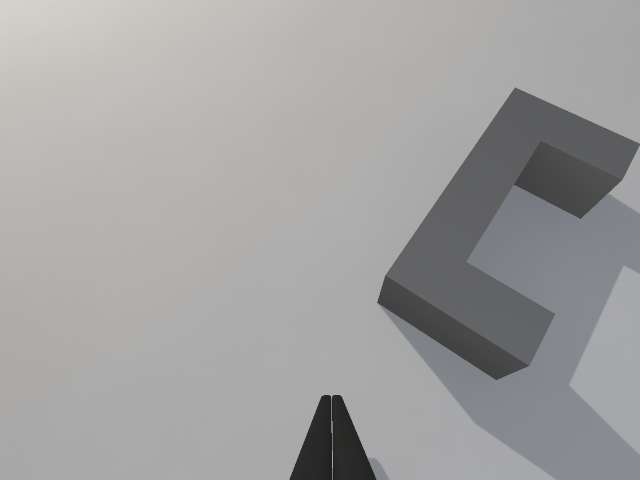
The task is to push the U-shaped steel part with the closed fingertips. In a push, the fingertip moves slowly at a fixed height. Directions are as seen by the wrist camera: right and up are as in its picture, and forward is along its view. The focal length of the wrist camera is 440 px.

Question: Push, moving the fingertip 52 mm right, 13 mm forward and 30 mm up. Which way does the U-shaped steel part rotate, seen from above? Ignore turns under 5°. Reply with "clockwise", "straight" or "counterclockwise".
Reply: counterclockwise
